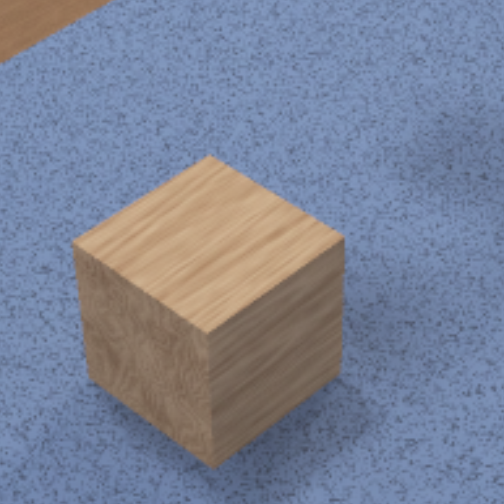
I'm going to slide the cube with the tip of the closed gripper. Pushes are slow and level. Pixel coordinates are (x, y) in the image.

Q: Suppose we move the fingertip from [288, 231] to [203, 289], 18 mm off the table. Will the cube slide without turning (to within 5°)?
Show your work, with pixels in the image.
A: In the image, it goes mostly left.
The center of mass is at [211, 309]. Projected to the push's height, it's at [212, 337].
The push's line passes above the center of mass.
Pushing left, above the center of mass, turns it counterclockwise.
Answer: No
